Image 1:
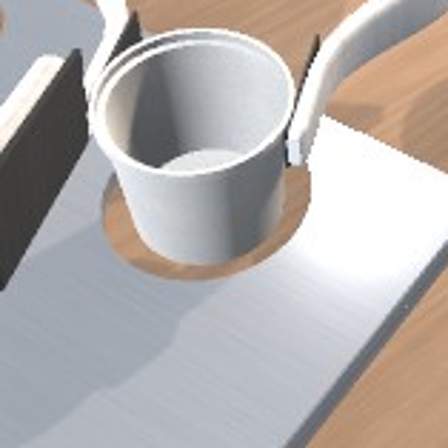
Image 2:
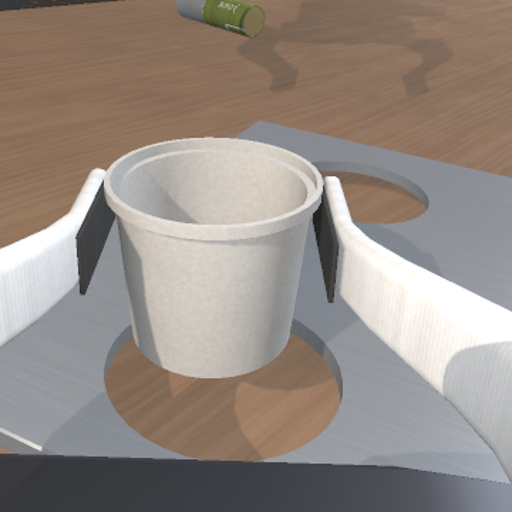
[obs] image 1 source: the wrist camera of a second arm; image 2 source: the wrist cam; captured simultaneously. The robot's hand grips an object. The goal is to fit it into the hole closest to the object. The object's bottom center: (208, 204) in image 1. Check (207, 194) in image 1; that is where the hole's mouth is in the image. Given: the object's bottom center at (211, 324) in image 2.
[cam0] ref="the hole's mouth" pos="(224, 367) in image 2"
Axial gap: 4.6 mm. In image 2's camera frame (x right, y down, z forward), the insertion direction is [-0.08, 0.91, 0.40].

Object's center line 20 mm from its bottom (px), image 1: (198, 137)
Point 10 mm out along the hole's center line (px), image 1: (199, 162)
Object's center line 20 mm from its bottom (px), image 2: (213, 231)
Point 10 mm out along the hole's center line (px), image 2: (228, 322)
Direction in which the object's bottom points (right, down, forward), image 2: [-0.03, 0.92, 0.40]
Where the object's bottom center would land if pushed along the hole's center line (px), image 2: (210, 344)
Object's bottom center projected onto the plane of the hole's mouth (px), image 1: (212, 219)
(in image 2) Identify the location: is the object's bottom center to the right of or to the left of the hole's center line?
Left
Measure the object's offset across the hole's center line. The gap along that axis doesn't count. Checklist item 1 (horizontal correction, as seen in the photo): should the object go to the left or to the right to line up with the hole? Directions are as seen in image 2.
Right
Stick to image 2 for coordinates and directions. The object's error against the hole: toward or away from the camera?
Away
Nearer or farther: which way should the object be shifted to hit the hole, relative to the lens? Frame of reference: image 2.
Nearer
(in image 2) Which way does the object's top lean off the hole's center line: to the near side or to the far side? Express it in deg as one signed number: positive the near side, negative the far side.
0
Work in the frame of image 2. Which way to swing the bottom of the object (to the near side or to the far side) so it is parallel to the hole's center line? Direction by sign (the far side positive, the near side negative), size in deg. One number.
0
